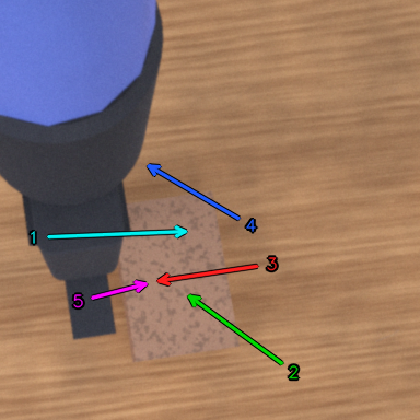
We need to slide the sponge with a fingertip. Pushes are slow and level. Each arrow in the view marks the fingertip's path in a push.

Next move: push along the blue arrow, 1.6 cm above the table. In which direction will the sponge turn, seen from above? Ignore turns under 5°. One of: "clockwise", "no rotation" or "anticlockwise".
anticlockwise
